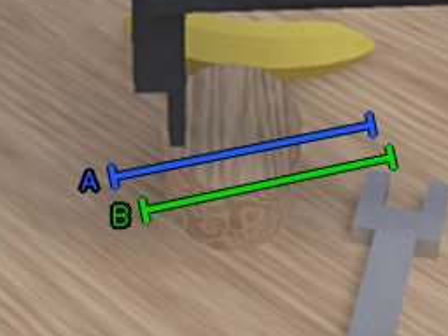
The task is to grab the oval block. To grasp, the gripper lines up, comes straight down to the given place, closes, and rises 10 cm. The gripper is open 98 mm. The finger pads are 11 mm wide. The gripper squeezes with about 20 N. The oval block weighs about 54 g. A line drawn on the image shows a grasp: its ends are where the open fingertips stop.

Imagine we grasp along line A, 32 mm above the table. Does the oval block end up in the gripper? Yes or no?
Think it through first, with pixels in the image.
Open fingertips: [113, 176] and [371, 124]
Way in: clear.
Between the pads: nothing. They close 4 mm short of it.
Answer: No
